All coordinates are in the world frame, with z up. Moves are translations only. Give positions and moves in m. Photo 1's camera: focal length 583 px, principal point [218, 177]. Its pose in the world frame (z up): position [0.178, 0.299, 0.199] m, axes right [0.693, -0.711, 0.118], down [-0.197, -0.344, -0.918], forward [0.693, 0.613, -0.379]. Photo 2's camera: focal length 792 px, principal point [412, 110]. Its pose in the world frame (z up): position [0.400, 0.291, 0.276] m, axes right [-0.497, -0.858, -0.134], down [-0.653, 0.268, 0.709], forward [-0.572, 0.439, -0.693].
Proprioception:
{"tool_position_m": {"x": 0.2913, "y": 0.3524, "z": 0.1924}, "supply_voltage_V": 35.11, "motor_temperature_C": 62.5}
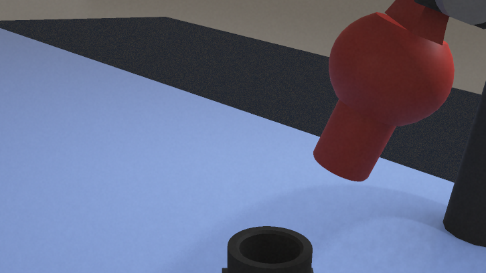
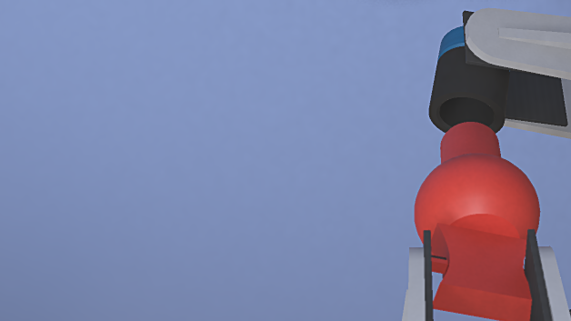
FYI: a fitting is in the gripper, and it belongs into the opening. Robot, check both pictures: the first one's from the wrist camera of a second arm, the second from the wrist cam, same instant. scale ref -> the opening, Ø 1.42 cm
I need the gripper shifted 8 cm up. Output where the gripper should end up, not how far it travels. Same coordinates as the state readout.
{"x": 0.2913, "y": 0.3524, "z": 0.2724}
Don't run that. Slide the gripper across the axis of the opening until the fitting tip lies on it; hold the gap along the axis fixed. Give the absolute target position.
{"x": 0.2797, "y": 0.3618, "z": 0.1906}
